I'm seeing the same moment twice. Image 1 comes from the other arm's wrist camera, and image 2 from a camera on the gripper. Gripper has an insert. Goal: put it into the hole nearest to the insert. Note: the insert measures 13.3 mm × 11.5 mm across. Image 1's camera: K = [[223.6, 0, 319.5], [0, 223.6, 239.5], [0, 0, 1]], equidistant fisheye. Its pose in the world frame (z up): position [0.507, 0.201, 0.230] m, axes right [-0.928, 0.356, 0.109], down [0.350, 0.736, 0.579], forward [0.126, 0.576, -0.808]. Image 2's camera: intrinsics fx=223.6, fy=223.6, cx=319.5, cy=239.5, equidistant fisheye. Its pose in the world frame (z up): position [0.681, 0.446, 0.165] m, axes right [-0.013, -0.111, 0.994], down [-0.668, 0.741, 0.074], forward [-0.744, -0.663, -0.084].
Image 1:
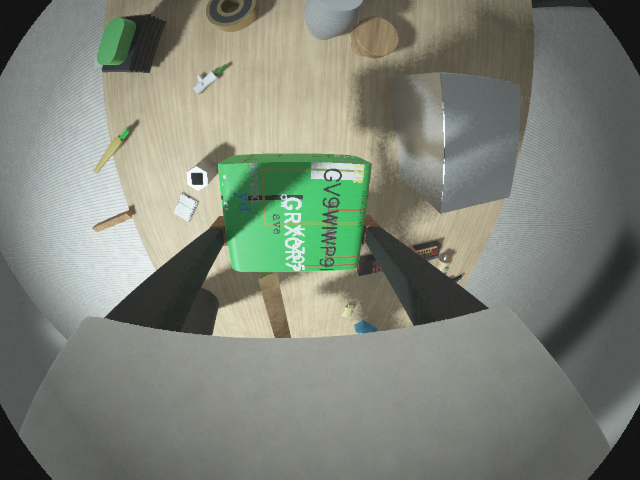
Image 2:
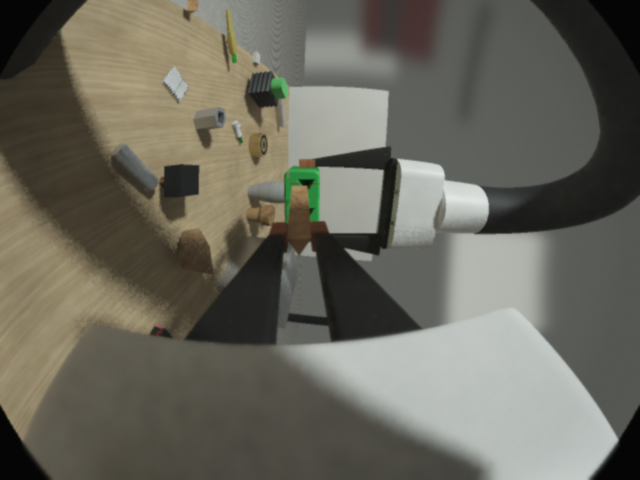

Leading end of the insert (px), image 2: (299, 189)
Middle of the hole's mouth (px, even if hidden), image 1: (257, 260)
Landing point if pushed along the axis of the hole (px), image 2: (300, 187)
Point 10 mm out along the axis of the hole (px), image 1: (259, 274)
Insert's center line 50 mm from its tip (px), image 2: (299, 210)
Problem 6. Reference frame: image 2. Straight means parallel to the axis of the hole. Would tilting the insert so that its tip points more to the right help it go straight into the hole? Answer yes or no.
yes
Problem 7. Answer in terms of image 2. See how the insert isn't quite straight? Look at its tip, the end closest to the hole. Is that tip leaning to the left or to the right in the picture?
Left
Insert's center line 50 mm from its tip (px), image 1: (278, 326)
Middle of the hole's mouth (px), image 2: (305, 184)
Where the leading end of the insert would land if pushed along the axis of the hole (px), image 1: (263, 255)
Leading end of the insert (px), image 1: (265, 272)
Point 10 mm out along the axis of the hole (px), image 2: (305, 186)
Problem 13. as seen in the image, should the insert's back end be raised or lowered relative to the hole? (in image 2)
it should be raised.
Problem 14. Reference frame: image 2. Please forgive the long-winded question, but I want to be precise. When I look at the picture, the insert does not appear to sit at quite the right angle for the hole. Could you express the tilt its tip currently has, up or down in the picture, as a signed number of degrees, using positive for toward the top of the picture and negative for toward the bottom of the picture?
+6°
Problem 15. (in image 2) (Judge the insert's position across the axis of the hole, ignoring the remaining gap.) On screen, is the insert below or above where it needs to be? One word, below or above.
below
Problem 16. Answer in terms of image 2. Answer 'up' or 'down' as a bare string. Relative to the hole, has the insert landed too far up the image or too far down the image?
down
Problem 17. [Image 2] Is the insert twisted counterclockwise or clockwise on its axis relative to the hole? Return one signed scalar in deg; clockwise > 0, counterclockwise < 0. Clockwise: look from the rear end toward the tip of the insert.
+1
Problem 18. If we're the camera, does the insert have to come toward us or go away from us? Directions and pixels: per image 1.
toward us
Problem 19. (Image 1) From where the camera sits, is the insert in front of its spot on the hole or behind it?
behind
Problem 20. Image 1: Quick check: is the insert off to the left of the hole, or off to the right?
It's off to the right.
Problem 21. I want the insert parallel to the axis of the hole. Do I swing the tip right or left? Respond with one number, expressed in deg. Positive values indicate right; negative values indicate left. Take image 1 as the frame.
+5
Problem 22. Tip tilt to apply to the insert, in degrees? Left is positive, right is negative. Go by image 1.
-5°
